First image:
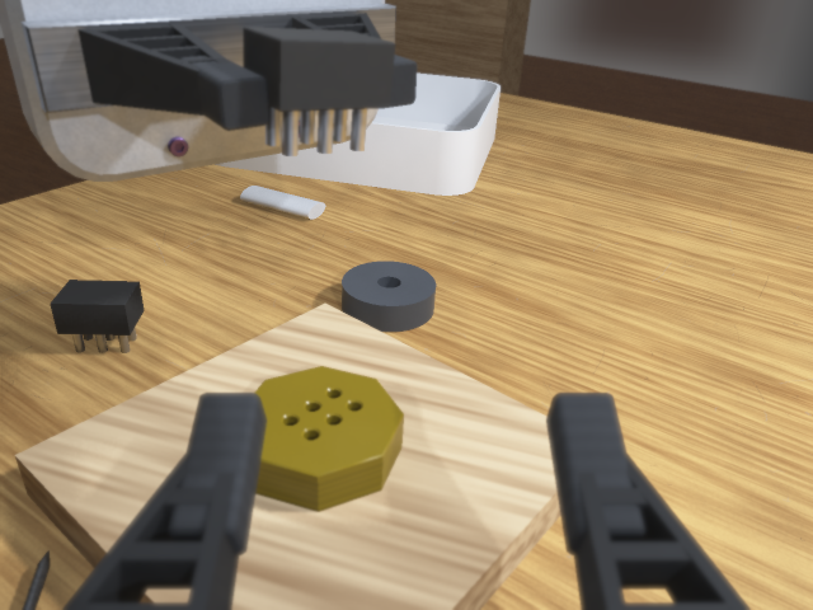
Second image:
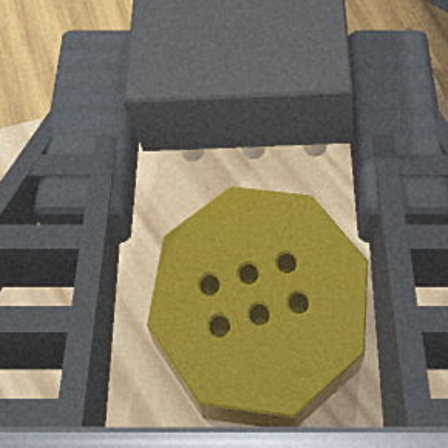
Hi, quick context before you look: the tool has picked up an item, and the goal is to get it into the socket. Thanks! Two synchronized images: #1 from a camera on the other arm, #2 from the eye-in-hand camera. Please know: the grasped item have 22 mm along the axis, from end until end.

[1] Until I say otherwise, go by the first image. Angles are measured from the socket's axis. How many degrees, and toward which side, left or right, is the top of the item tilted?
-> 3 degrees, right
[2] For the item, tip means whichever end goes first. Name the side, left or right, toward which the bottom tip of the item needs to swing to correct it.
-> right
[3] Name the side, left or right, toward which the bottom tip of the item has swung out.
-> left
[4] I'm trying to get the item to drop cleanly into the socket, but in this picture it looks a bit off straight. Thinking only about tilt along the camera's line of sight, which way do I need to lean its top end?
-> Toward the camera
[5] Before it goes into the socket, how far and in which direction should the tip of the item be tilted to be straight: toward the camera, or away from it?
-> 3° away from the camera
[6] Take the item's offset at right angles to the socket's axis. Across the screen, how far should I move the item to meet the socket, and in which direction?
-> 1 mm to the right
